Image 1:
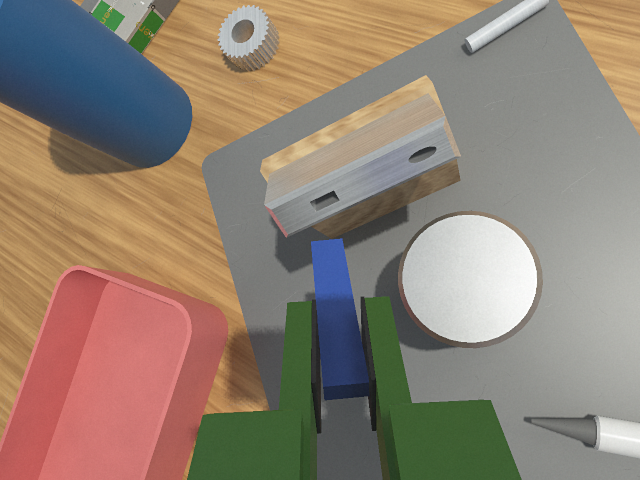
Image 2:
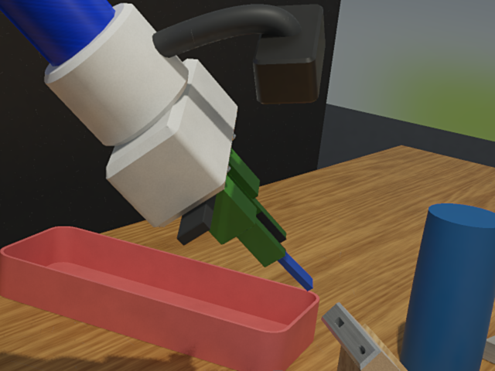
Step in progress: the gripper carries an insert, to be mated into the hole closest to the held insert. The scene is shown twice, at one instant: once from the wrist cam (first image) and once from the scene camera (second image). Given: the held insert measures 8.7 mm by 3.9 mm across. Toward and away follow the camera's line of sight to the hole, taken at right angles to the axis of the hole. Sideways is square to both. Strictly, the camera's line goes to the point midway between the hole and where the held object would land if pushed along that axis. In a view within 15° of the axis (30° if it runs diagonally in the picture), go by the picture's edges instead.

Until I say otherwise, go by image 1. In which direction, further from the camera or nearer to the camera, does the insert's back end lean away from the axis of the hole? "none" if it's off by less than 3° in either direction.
none
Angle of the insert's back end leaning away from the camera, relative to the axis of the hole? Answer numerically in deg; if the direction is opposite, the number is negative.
0
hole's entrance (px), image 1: x=324, y=201
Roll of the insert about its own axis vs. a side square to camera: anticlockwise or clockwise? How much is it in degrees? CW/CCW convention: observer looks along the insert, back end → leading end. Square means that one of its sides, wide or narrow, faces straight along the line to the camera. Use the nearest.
3° clockwise
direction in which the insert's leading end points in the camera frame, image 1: [-0.05, -0.54, 0.84]
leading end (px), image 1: x=327, y=245
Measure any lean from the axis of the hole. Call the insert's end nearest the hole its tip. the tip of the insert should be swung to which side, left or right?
right
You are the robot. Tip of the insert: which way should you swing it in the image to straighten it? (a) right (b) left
a
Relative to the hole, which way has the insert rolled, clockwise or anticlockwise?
clockwise
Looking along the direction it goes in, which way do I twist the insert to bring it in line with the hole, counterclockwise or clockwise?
Twist it 24° counterclockwise.
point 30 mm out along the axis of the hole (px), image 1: x=327, y=250
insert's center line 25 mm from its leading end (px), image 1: x=334, y=303
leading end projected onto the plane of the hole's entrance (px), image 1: x=324, y=192
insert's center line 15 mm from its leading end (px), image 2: x=294, y=269
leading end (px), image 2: x=310, y=285
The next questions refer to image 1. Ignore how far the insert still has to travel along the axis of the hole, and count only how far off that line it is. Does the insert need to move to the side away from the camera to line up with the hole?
Yes
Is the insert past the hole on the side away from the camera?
No
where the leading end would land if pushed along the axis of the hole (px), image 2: x=343, y=319
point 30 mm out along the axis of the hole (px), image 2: x=308, y=290
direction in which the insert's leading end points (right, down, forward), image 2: [0.63, 0.65, 0.42]
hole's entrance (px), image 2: x=339, y=322
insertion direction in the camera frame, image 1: [-0.01, -0.55, 0.84]
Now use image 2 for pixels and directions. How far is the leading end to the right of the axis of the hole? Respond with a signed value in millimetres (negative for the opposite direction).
+2.9
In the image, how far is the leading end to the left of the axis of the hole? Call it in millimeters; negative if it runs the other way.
-2.9
